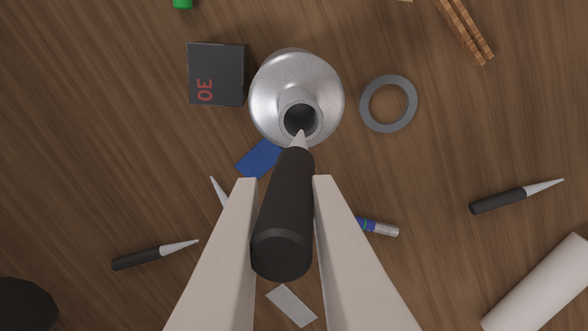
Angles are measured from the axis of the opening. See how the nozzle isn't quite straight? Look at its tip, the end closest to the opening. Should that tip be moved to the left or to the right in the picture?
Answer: Left
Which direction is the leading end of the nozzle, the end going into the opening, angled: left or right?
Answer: right
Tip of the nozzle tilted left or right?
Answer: Right
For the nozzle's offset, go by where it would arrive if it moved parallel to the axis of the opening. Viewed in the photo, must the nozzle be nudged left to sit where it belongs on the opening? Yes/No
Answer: No
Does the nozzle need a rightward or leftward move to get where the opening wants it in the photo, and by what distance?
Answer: Rightward, 1 mm
